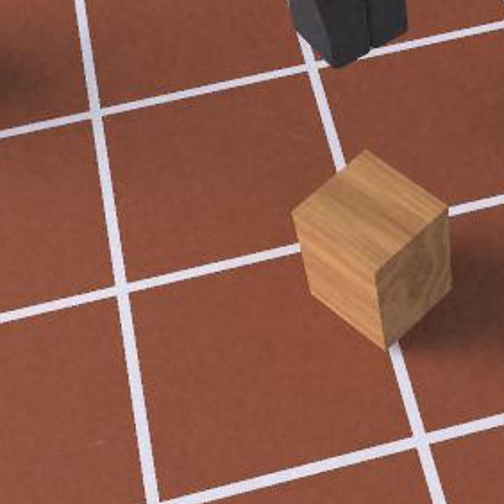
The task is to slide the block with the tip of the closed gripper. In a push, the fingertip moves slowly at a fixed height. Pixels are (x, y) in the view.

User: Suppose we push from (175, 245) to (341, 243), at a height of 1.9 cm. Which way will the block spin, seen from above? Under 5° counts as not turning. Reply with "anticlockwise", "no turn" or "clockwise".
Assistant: no turn
